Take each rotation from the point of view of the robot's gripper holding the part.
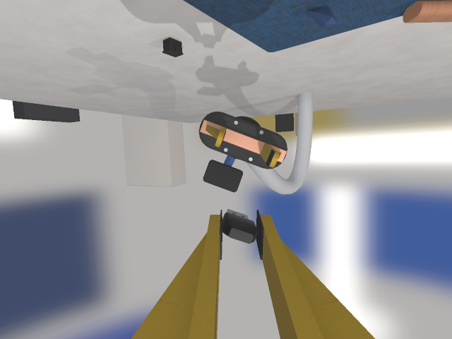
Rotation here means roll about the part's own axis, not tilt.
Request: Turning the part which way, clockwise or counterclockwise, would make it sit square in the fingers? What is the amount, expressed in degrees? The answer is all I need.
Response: Counterclockwise, 19.6°

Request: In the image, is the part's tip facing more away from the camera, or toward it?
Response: Away

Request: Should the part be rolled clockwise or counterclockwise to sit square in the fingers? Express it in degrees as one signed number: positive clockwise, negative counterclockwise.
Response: -19.6
